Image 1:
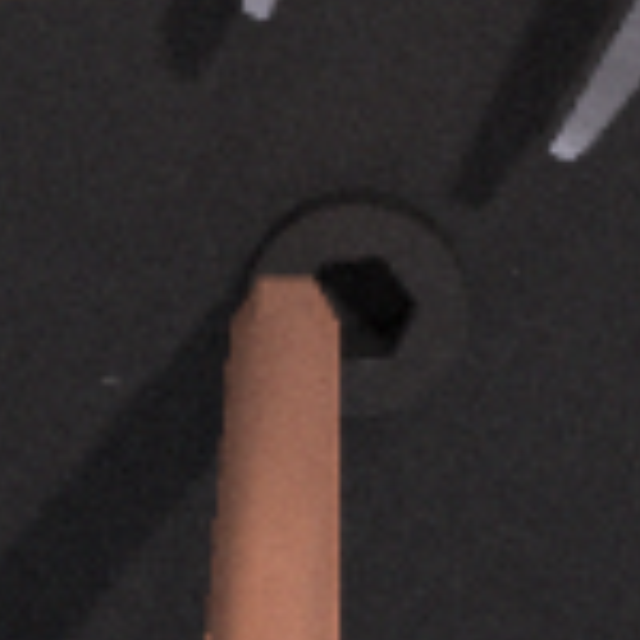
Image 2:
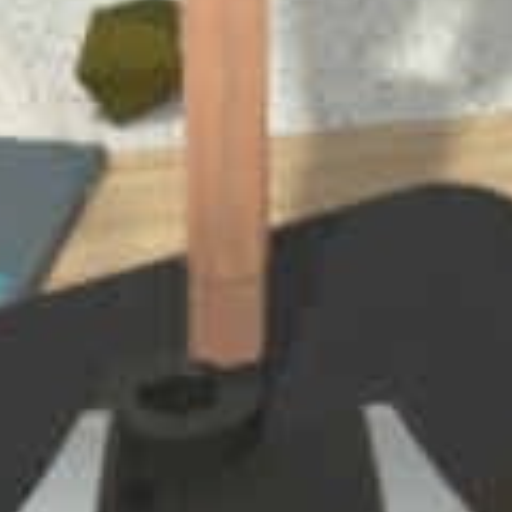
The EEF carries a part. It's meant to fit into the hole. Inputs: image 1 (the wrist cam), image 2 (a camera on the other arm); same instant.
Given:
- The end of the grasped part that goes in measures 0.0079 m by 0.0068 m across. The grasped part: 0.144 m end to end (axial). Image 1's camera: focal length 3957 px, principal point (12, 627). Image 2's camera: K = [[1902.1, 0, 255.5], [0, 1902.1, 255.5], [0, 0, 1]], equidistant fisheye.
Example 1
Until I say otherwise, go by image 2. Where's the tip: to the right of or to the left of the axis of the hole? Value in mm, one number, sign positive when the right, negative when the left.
4.8
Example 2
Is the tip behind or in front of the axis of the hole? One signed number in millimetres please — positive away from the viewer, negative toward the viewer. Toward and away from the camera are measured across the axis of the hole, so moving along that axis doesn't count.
1.8
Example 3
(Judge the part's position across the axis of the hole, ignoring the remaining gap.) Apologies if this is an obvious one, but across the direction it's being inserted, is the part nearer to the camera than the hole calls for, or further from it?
further
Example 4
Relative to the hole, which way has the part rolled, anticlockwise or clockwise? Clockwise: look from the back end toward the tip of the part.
clockwise
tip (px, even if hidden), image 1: (285, 321)
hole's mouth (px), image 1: (355, 312)
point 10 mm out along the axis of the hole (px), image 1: (356, 354)
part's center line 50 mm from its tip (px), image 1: (275, 567)
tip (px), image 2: (227, 351)
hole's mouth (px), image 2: (179, 391)
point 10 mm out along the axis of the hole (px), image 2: (177, 302)
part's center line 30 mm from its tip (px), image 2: (225, 66)
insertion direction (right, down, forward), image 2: [0.00, 0.89, 0.46]
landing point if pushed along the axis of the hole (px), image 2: (227, 380)
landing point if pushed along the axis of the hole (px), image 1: (286, 307)
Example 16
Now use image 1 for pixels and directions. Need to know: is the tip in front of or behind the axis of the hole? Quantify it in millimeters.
in front, 0.4 mm
